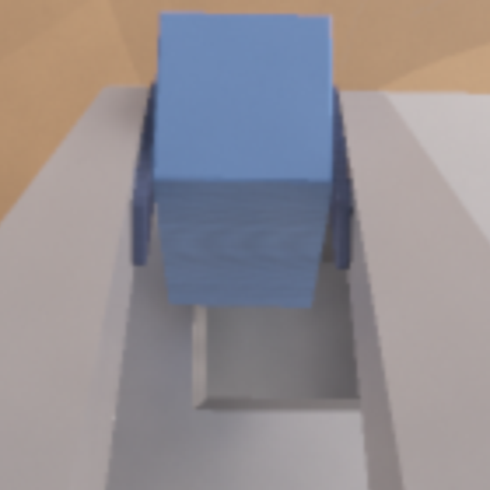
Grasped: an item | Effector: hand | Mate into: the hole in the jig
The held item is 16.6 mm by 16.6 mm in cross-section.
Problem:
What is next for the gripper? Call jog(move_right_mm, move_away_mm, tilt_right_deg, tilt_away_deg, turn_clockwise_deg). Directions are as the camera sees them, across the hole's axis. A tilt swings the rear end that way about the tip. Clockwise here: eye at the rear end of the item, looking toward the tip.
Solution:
jog(9.4, -2.3, 4, 3, -2)
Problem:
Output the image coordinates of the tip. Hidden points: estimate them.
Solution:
(241, 236)
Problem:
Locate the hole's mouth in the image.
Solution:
(304, 294)
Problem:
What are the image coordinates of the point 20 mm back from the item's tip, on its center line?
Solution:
(242, 184)
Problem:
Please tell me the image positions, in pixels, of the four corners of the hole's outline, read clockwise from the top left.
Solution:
(208, 199), (393, 202), (406, 396), (208, 394)
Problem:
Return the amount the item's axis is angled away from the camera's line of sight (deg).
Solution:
16
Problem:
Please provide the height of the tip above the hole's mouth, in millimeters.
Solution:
5.6
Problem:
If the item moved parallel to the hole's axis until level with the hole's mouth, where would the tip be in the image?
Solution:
(237, 250)
